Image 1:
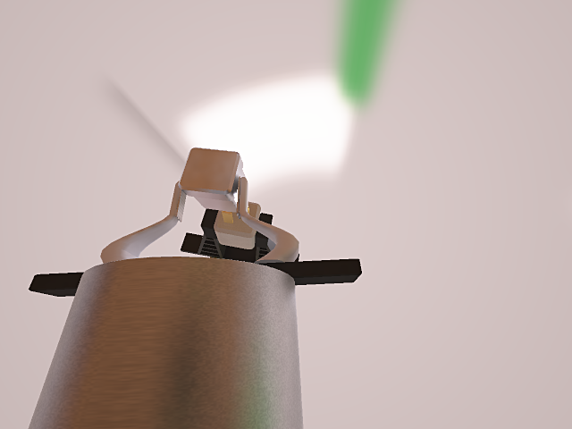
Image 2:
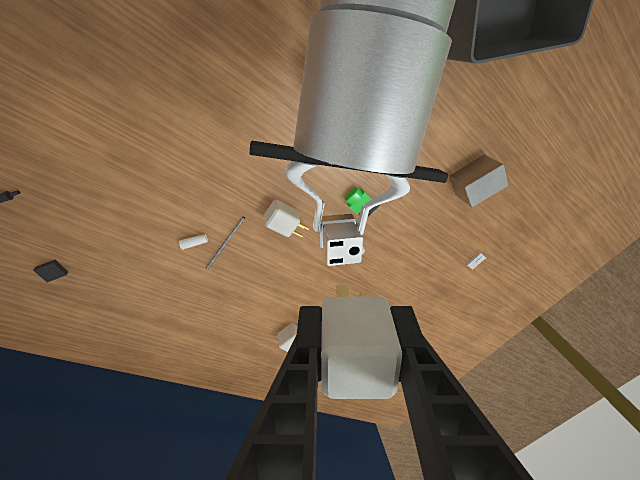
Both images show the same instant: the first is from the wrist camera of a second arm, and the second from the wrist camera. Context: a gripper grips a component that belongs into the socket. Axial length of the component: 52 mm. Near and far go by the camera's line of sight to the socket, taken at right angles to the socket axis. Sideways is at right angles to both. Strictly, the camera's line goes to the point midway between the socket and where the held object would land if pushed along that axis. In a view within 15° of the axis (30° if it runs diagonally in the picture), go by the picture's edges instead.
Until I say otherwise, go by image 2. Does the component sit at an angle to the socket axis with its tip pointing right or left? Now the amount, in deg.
Right, 7 deg

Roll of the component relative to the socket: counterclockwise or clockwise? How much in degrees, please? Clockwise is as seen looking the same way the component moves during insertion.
0 deg

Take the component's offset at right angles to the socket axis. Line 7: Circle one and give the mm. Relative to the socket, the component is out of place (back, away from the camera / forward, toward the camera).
Back, away from the camera, 4.6 mm

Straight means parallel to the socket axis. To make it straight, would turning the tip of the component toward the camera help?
Yes

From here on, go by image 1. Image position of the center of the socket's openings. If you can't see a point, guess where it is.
(226, 194)

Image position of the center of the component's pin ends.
(236, 205)

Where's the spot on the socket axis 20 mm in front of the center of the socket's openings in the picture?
(235, 207)

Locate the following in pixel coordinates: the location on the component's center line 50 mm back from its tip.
(239, 231)

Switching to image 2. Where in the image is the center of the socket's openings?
(344, 251)

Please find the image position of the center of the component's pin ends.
(351, 295)

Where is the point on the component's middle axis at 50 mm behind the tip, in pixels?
(360, 373)

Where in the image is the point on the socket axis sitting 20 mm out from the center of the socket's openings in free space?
(352, 272)

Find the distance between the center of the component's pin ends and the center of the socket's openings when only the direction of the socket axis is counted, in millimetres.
31.5 mm

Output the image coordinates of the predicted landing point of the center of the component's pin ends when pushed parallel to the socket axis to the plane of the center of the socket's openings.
(339, 260)

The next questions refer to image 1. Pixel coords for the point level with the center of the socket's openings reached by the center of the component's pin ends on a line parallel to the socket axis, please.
(223, 184)
